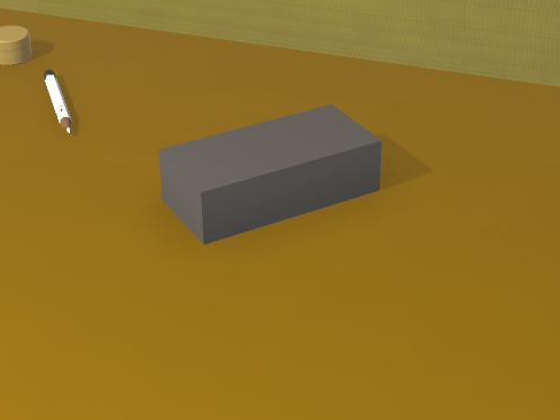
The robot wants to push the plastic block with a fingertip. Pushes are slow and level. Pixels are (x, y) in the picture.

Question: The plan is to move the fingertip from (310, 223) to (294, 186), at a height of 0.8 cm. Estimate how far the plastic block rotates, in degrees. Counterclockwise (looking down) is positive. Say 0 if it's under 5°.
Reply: 28
